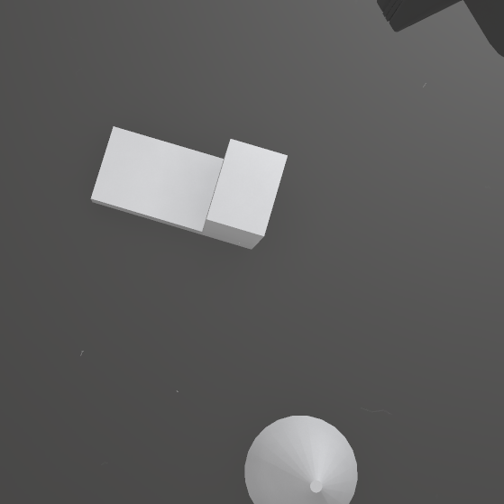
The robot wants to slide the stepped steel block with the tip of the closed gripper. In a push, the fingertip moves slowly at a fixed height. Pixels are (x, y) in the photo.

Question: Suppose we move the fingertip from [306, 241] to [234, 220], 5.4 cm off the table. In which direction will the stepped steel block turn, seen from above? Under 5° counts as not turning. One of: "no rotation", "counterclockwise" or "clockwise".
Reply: clockwise
